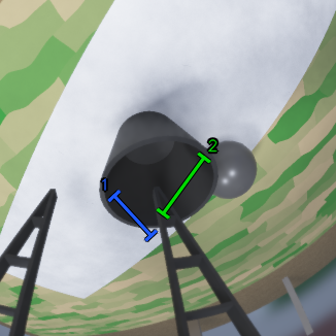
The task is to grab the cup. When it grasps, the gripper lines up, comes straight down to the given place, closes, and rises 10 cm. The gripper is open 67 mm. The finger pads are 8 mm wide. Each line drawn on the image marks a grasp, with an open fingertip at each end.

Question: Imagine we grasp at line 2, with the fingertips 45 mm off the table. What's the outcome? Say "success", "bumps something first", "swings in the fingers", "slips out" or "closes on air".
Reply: bumps something first
